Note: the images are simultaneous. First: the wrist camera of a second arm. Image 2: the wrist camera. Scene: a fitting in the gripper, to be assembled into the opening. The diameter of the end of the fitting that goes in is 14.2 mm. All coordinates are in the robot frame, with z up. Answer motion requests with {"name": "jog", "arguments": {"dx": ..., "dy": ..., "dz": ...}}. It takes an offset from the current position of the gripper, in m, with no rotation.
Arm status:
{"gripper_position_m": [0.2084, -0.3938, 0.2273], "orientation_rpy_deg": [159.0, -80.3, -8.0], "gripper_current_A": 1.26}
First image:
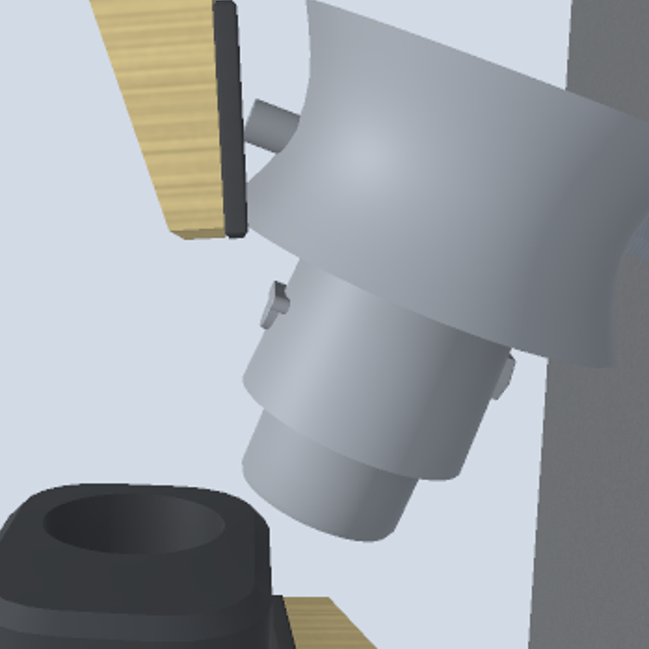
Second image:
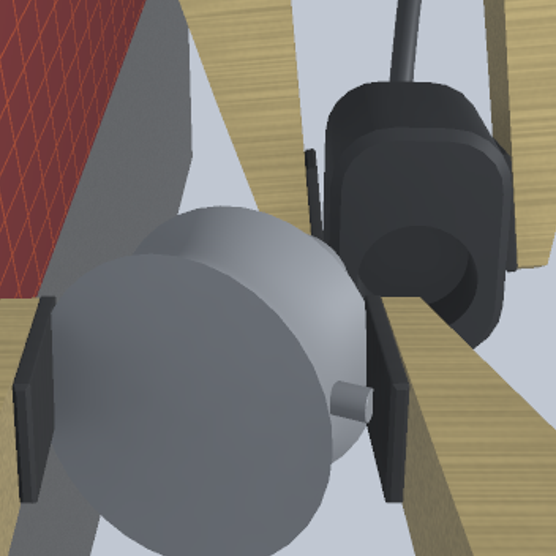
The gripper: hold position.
{"name": "jog", "arguments": {"dx": 0.0000, "dy": 0.0000, "dz": 0.0000}}

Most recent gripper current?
1.26 A
